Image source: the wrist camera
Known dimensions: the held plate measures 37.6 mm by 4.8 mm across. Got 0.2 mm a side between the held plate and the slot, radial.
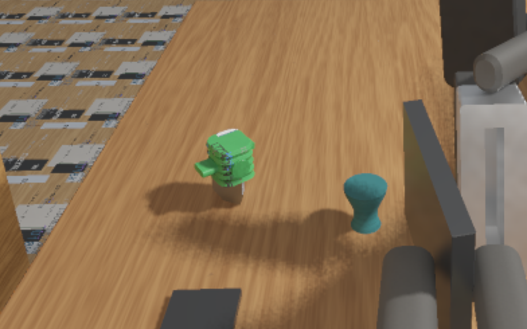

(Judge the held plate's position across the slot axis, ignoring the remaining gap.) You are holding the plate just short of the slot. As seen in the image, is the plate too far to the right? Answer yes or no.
No
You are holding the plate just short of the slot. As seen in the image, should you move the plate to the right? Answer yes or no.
Yes
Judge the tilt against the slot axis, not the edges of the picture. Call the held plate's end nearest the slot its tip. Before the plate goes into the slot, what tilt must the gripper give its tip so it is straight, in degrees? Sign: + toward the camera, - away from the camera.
-19°
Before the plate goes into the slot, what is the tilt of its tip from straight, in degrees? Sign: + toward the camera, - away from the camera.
+19°
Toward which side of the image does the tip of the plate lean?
Left
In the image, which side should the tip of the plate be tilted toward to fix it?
Right
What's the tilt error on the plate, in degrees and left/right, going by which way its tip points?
11° left
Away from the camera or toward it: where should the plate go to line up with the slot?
Away from it
